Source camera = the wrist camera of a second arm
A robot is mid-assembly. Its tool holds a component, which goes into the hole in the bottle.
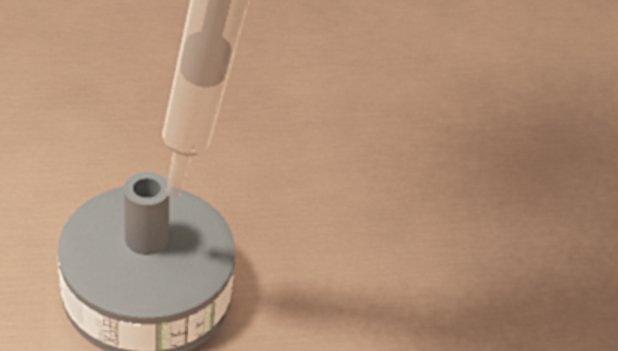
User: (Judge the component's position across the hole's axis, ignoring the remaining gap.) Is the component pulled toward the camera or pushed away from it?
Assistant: pulled
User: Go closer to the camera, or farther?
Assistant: Farther.
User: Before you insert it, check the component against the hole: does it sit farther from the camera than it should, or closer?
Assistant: Closer
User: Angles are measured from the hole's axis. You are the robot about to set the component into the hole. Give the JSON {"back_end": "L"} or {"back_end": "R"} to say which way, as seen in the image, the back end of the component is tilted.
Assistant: {"back_end": "R"}
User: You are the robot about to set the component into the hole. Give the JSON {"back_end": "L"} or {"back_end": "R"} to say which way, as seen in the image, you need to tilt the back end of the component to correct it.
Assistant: {"back_end": "L"}
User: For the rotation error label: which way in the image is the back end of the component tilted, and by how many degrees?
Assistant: Right, 7.1°
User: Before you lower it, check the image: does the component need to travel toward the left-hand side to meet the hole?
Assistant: Yes
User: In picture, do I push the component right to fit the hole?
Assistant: No
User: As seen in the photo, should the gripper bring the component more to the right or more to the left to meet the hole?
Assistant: It should bring it more to the left.
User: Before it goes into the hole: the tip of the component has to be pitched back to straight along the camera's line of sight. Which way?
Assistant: Toward the lens
